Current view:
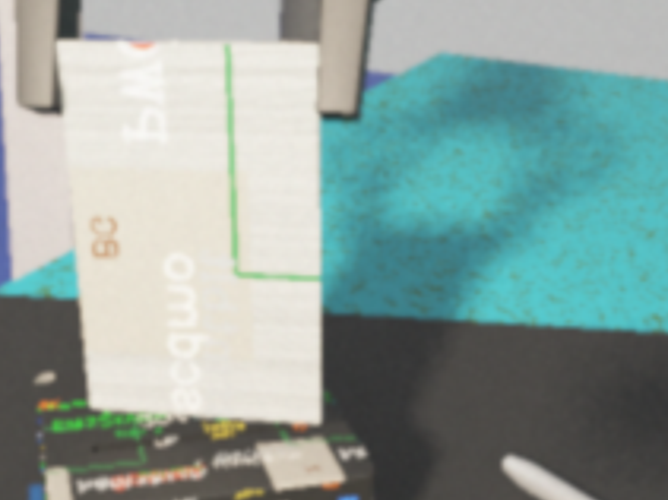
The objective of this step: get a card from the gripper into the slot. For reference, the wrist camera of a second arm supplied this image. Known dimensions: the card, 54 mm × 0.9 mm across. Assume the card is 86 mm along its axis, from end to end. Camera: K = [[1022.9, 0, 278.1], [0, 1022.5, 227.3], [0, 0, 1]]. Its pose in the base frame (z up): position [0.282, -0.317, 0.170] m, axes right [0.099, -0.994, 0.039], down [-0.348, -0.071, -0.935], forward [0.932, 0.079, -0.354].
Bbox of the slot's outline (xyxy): [91, 419, 327, 452]
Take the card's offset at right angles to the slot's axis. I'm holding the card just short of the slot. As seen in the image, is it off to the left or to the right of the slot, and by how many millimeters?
To the left, 2.1 mm
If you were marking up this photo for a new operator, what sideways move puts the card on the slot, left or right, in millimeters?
Right, 2.1 mm
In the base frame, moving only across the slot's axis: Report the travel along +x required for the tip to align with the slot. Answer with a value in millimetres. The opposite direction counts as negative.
1.6
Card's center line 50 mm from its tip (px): (193, 211)
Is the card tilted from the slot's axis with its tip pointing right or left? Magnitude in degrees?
Right, 3.3 degrees
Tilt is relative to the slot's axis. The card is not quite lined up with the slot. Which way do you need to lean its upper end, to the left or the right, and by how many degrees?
To the right, 3.3°
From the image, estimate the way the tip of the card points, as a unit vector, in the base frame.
[0.00, -0.06, -1.00]
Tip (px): (204, 415)
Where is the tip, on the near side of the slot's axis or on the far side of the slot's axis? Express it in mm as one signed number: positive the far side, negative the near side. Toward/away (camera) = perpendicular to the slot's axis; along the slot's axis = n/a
-1.3
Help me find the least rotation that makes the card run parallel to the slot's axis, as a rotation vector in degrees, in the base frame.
[3, 0, 0]
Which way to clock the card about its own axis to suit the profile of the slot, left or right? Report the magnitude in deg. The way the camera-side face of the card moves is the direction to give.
Right, 24.4 degrees
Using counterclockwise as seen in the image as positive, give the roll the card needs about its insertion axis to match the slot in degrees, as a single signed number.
24.4
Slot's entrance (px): (212, 435)
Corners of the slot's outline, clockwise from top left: (91, 445), (324, 419), (327, 425), (92, 452)
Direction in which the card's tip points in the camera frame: [0.02, 0.94, 0.35]
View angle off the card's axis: 59.5 degrees
